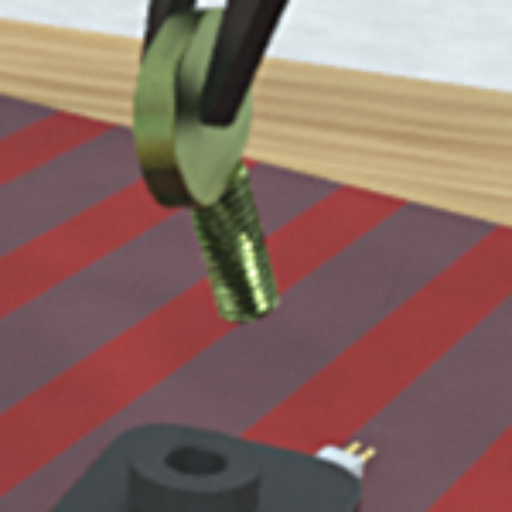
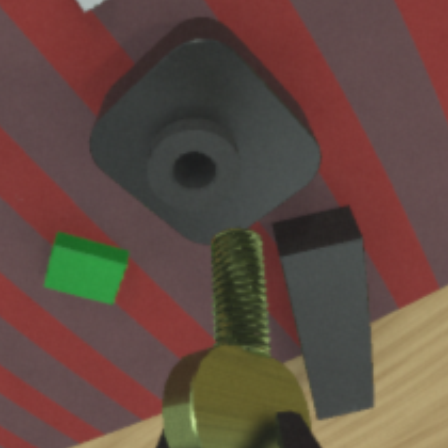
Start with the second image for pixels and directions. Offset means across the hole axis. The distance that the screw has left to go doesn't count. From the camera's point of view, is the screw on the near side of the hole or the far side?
The near side.
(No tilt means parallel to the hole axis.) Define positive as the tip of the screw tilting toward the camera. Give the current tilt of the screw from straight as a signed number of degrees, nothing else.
21
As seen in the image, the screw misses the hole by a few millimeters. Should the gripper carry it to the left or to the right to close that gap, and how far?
To the left, 7.9 mm
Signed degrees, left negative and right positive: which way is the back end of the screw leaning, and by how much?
-2°
